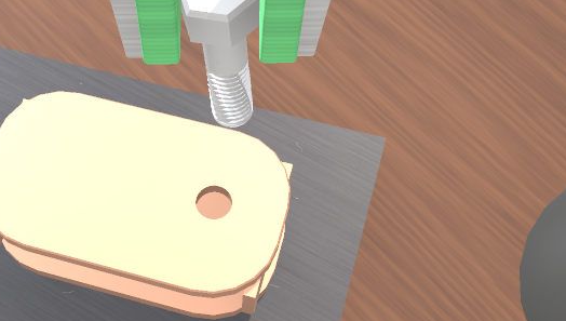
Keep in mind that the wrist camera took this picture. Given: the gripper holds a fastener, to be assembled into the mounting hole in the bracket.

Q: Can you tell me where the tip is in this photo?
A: (232, 112)
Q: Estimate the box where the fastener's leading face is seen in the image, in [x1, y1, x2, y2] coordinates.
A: [213, 96, 252, 128]
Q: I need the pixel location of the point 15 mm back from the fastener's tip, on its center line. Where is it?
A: (226, 60)
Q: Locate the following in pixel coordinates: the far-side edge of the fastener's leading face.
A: (233, 96)
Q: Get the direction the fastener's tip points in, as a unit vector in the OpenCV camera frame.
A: [0.15, 0.49, 0.86]
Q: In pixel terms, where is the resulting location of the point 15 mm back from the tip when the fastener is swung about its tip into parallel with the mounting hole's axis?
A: (233, 72)
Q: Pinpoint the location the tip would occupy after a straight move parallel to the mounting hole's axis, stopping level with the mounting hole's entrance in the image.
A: (230, 198)
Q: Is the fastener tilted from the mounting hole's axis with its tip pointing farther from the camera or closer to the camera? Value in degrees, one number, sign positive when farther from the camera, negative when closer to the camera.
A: -10
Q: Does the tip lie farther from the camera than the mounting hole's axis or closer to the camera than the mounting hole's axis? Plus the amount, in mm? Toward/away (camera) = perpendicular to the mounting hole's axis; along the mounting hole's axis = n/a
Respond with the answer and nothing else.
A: 1.1 mm farther
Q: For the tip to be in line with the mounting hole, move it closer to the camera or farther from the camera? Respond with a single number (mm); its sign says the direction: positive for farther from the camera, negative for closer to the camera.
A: -1.1
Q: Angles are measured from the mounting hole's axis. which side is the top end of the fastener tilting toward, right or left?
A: left
